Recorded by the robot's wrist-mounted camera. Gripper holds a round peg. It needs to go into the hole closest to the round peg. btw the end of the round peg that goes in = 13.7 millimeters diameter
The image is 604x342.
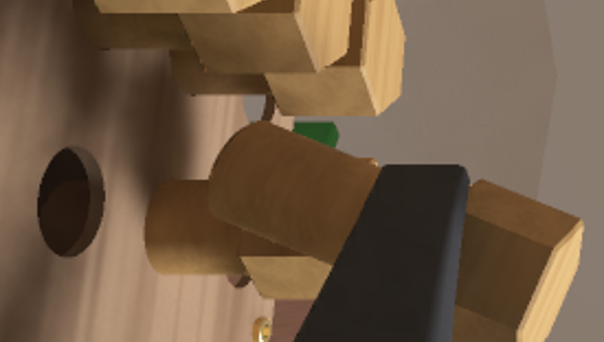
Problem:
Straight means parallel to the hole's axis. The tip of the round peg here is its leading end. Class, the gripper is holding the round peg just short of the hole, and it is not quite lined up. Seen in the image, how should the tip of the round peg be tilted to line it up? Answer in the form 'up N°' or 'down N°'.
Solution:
down 21.3°
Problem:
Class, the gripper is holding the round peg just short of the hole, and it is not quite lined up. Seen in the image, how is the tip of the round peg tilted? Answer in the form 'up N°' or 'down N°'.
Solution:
up 21.3°
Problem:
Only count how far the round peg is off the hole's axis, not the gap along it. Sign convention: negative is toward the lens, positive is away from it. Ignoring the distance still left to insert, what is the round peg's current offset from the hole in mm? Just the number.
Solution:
5.3
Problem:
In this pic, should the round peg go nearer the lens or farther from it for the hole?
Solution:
Nearer
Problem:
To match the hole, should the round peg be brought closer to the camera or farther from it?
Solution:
Closer
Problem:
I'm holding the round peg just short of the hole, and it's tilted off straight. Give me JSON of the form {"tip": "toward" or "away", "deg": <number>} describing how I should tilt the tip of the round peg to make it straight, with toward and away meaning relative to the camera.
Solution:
{"tip": "toward", "deg": 4.0}
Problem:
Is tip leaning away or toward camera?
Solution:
away
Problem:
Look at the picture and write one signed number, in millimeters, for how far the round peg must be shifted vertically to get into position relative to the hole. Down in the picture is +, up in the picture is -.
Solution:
+4.4 mm
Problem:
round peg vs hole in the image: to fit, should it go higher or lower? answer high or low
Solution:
low
